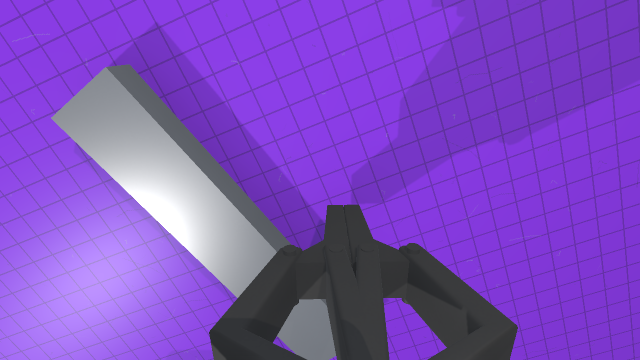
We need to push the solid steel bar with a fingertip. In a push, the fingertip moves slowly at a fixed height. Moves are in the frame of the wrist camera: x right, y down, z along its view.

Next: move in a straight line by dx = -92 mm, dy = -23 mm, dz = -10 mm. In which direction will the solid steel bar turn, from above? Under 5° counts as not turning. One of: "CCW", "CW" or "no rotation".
CCW
